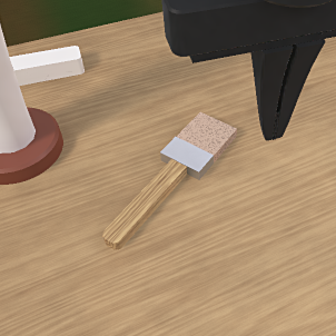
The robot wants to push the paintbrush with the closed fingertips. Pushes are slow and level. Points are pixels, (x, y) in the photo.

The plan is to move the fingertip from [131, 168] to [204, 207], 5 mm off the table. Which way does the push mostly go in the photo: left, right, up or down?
right

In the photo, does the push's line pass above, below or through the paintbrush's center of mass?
Below it

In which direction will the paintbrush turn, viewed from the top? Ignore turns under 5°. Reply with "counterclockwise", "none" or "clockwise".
counterclockwise
